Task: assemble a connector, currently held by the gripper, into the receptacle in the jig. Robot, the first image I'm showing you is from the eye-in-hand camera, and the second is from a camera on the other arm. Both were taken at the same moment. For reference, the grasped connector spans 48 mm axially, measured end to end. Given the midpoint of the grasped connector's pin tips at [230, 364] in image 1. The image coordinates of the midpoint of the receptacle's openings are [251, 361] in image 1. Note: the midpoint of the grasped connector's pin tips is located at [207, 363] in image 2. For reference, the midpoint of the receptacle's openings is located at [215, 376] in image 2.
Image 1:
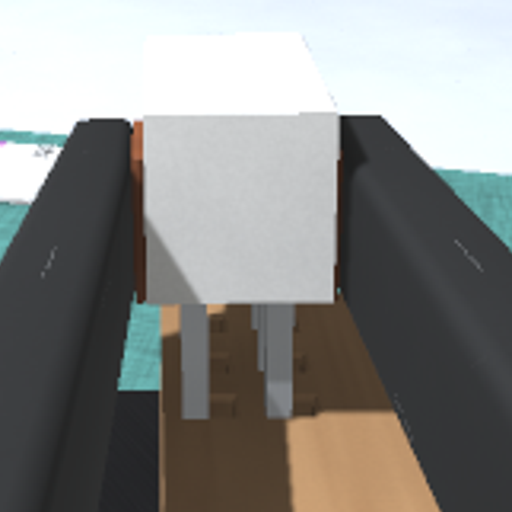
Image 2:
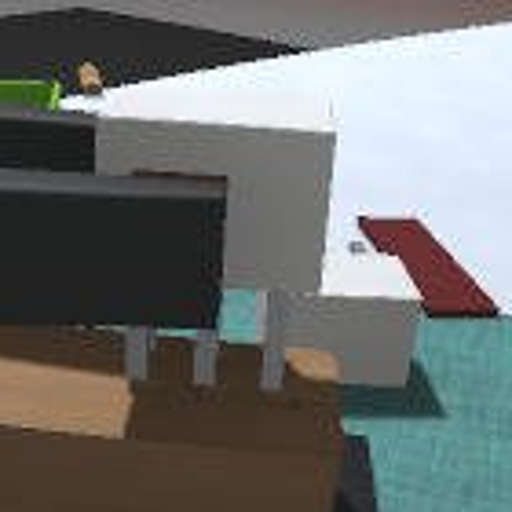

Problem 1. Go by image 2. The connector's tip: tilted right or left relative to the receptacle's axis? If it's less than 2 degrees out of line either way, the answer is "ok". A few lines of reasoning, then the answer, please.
Tip at [207, 363]
30 mm back along its center line: [215, 209]
If it were straight, that would be at [218, 211]
The difference has a component of 3.7 px left
At about 5.84 px/mm, that's 3.7 / 5.84 = 0.6 mm
Its top leans asin(0.6 / 30) = 1° that way, so its tip points right
So: ok
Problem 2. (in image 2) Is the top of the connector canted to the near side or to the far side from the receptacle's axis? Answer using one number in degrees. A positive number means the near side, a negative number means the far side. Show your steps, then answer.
Tip at [207, 363]
30 mm back along its center line: [215, 209]
If it were straight, that would be at [218, 211]
The difference has a component of 1.3 px to the far side
At about 2.0 px/mm, that's 1.3 / 2.0 = 0.6 mm
Its top leans asin(0.6 / 30) = 1° that way, so its tip points to the near side
So: -1
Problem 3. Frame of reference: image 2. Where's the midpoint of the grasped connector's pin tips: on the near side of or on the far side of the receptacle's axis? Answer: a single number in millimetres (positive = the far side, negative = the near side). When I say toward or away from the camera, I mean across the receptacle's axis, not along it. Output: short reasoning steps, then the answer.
Image 2: tip at [207, 363], receptacle at [215, 376]
Image 1: tip at [230, 364], receptacle at [251, 361]
Let g be the gap along the axis, d the offset away from image 2's camera, and s the offset to the right in image 2
s ≈ -1.7 mm
In image 2 it looks 2.3 mm out along the axis: 0.86 g + 0.51 d = 2.3
In image 1 it looks -3.1 mm across the axis (right is positive): -0.99 d - 0.14 s = -3.1
Solving: g = 0.7 mm, d = 3.4 mm
So: +3.4
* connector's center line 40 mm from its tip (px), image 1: [231, 121]
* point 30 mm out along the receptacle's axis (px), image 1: [256, 183]
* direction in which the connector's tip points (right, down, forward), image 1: [0.02, 0.96, 0.28]
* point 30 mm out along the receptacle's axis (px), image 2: [228, 222]
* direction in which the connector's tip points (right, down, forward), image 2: [-0.07, 0.91, 0.40]
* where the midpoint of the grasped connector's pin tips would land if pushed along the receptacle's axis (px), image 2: [206, 366]
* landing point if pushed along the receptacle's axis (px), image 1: [230, 368]
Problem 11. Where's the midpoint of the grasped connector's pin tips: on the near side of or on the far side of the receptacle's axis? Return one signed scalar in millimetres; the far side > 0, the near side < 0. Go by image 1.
-2.2
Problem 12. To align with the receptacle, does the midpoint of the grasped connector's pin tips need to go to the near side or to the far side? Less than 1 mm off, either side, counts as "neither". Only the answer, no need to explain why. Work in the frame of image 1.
far side
